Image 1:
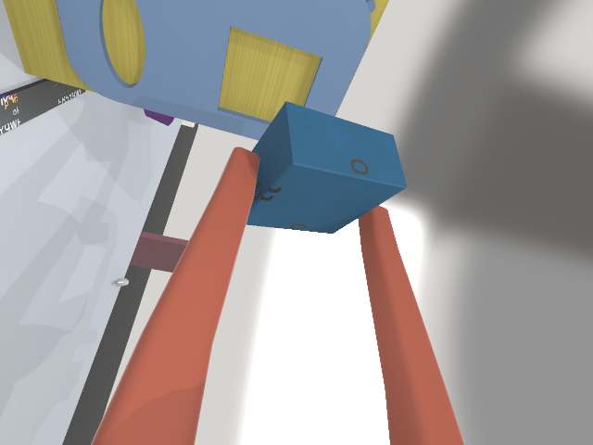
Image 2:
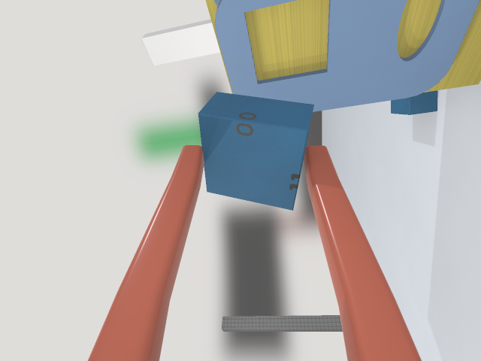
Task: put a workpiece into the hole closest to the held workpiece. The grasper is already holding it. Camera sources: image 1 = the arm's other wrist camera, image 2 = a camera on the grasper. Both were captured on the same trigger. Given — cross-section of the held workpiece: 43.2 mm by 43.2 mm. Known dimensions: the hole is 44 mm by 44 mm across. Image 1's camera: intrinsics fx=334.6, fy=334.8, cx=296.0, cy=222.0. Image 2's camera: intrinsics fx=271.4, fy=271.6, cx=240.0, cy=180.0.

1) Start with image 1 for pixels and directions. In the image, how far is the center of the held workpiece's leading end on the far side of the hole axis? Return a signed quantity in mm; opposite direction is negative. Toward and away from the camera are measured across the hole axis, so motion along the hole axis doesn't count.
-7

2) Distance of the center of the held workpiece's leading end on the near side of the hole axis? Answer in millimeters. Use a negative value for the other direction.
7

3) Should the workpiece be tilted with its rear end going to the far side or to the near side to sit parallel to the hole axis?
near side

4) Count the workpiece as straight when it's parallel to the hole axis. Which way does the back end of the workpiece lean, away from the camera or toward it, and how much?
Away from the camera, 17 degrees.

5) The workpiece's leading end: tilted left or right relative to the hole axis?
left

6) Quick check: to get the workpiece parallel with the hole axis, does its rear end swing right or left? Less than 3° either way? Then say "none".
left

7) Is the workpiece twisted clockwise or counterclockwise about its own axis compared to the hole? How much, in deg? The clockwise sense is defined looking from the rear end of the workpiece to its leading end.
clockwise, 11°

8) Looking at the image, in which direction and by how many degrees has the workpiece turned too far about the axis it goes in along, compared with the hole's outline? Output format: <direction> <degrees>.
clockwise 11

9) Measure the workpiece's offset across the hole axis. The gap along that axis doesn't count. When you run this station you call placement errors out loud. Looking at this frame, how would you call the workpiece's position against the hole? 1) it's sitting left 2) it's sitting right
2

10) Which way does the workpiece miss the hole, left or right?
right

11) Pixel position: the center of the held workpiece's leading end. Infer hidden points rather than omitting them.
[310, 154]

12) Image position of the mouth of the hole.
[266, 85]

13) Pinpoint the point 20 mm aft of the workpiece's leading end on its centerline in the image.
[317, 202]

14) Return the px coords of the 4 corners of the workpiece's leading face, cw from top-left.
[286, 101], [391, 134], [325, 189], [237, 173]

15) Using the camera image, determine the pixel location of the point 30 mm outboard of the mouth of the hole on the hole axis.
[261, 118]

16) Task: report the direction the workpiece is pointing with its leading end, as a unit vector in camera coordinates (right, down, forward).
[-0.10, -0.92, 0.38]

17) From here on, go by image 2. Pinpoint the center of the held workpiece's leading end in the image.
[261, 139]

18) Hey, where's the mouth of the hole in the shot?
[289, 44]

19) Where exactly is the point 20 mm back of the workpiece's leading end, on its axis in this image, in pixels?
[250, 163]

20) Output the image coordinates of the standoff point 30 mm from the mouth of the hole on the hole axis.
[293, 74]

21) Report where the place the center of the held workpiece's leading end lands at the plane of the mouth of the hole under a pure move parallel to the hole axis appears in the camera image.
[259, 68]

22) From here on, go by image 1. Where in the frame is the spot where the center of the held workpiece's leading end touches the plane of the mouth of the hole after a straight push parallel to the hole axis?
[309, 76]

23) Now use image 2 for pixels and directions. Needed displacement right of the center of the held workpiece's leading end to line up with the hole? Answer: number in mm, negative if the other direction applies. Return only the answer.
19
